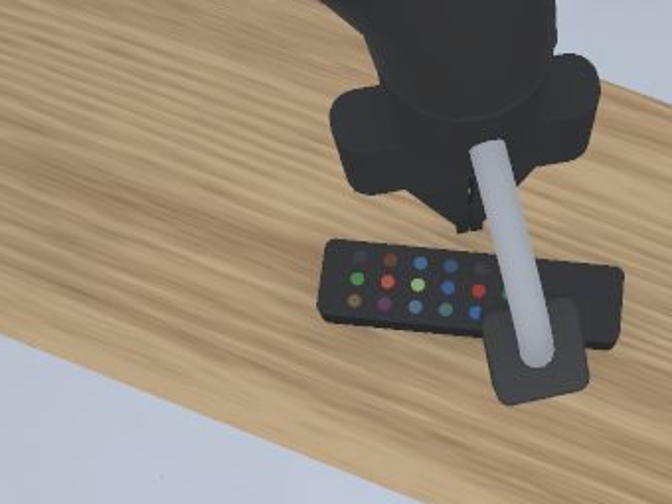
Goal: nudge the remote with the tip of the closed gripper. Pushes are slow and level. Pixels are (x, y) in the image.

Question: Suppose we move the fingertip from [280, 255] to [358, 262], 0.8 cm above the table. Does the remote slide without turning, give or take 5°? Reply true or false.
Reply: true
